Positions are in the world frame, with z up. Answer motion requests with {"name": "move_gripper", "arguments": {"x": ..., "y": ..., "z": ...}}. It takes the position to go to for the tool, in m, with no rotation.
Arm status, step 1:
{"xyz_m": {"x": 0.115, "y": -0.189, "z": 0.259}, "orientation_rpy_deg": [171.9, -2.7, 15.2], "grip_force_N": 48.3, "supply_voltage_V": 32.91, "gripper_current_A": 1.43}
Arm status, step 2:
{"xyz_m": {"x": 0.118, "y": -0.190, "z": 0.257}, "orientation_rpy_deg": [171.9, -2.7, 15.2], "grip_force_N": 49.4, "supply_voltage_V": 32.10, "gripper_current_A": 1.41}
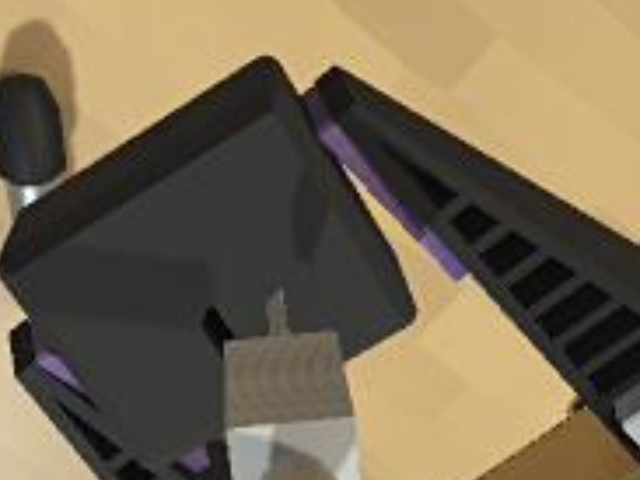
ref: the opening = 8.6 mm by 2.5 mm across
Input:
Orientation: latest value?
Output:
[171.9, -2.7, 15.2]
